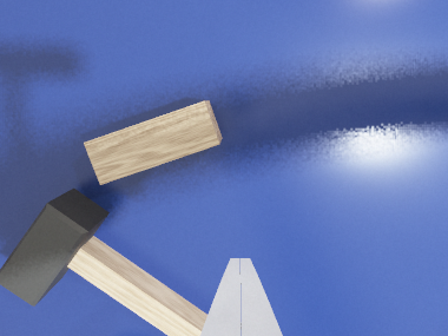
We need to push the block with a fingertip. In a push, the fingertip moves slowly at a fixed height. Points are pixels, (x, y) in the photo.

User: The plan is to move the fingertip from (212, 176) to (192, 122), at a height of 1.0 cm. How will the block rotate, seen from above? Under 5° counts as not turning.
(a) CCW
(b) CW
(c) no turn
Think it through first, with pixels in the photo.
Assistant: In the photo, it goes mostly up.
The center of mass is at (158, 140).
The push's line passes right of the center of mass.
Pushing up, right of the center of mass, turns it counterclockwise.
Answer: a
